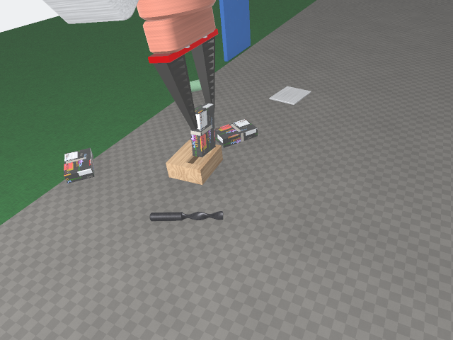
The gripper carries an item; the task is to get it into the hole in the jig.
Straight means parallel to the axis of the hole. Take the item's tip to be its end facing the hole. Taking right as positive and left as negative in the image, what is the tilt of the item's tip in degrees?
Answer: -4°
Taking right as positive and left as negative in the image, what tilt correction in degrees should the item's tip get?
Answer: 4°
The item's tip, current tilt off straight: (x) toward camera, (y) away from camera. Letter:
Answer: x
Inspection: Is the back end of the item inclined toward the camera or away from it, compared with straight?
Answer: The back end is inclined 7° away from the camera.
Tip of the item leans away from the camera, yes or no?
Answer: No
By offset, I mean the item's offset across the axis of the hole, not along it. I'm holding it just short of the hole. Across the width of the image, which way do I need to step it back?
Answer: To the left.
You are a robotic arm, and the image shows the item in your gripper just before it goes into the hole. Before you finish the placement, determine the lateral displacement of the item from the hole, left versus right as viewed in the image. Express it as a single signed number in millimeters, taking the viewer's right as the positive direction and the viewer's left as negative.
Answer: +5 mm
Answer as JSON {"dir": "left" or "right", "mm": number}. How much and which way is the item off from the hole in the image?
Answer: {"dir": "right", "mm": 5}
